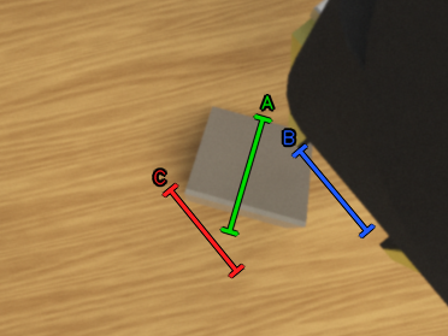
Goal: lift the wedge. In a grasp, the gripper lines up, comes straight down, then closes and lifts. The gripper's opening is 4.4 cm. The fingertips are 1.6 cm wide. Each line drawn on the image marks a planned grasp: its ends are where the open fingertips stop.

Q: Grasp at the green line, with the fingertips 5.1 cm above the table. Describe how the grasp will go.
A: The fingers miss it, and close on air.
